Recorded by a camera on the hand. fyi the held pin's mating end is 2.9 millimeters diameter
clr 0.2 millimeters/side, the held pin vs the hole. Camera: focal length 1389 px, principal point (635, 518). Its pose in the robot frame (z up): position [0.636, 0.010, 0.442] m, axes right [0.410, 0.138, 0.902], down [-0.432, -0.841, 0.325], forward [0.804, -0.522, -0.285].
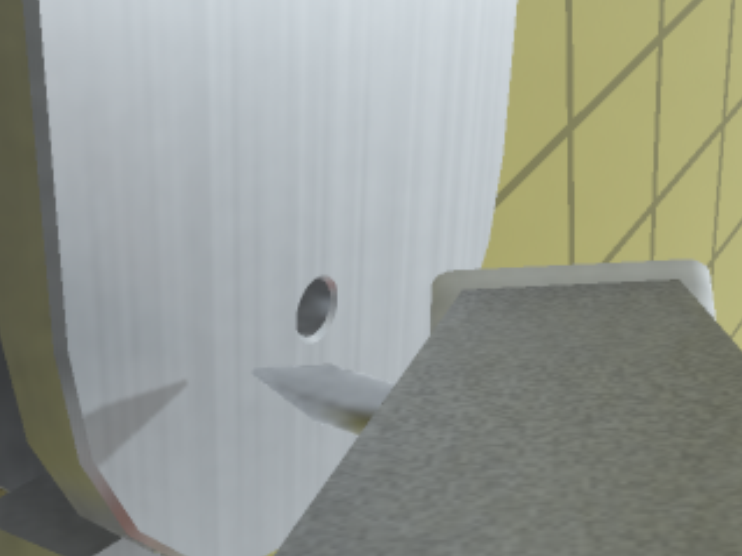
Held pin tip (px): (255, 371)
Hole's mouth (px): (317, 309)
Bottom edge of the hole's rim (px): (307, 337)
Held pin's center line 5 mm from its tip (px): (336, 397)
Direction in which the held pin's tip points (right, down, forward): [-0.88, -0.28, 0.38]
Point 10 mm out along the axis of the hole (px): (477, 363)
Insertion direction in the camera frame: [-0.90, -0.33, 0.29]
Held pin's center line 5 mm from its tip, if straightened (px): (340, 402)

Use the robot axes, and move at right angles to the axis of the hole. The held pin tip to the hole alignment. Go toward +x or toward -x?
+x

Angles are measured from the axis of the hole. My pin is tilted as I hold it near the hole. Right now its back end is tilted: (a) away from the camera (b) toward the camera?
b

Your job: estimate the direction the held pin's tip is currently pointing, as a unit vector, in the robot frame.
[0.06, -0.08, -0.99]

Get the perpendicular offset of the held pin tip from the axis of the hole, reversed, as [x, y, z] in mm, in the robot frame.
[8.1, -0.1, 0.0]

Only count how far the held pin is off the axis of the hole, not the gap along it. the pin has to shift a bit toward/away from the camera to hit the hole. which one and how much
away, 7.0 mm

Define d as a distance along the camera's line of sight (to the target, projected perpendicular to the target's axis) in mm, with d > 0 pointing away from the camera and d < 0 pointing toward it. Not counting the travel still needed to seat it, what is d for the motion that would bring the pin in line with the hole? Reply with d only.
7.0

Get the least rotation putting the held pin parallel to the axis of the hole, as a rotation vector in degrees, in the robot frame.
[5, 4, 0]

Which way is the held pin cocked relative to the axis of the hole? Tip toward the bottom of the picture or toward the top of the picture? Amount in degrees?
Down, 2 degrees
